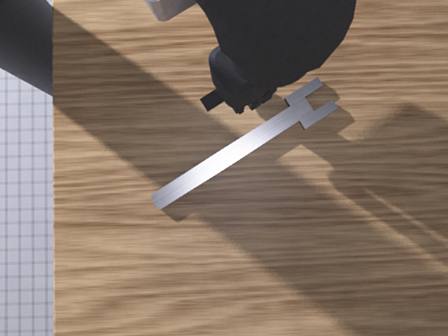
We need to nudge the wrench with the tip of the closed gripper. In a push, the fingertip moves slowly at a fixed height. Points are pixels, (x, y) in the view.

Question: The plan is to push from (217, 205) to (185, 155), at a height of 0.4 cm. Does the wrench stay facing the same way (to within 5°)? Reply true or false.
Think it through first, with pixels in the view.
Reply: In the view, it goes mostly up.
The center of mass is at (249, 142).
The push's line passes left of the center of mass.
Pushing up, left of the center of mass, turns it clockwise.
Answer: false
